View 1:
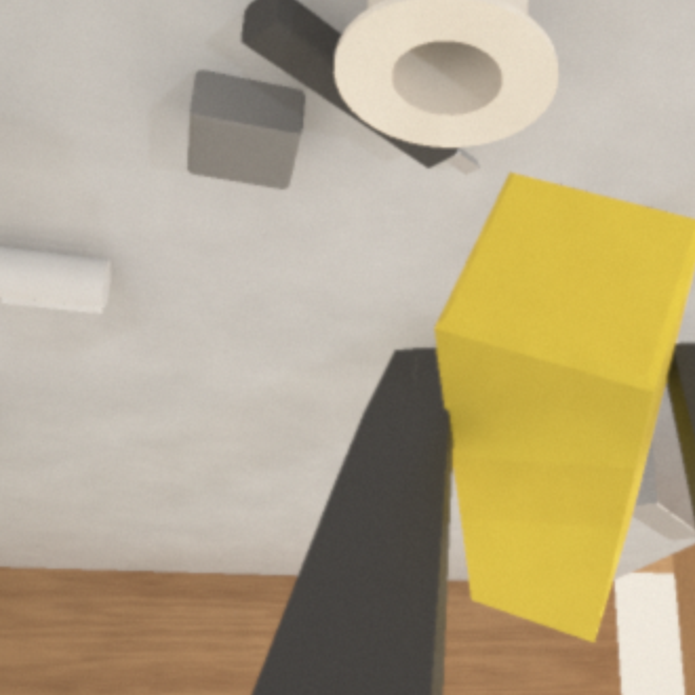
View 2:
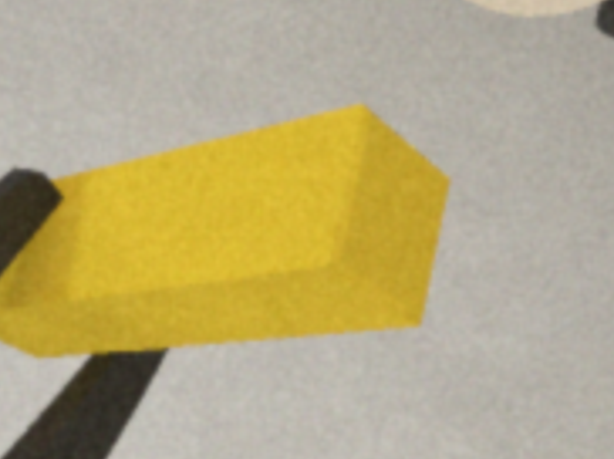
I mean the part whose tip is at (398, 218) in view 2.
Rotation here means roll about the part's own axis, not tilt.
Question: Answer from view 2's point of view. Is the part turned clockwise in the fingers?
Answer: No

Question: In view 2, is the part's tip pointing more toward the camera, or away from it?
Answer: Toward

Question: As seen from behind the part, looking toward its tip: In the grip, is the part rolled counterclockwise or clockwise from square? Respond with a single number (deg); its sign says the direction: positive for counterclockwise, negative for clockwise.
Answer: -21

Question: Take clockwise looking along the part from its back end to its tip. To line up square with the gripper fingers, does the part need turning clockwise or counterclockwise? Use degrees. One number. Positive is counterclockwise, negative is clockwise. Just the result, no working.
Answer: 21
